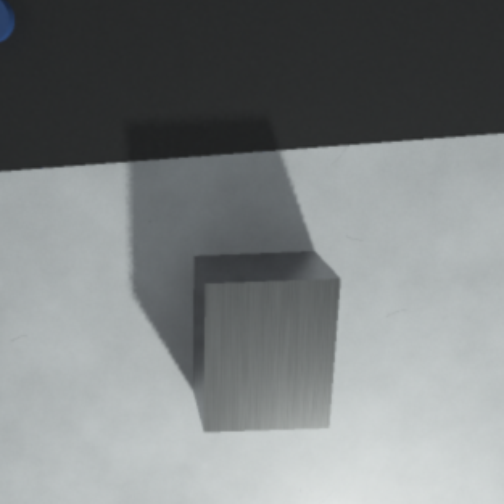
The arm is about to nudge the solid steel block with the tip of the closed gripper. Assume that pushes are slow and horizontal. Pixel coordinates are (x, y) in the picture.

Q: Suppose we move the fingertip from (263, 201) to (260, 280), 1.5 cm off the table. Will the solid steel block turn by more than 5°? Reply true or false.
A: false
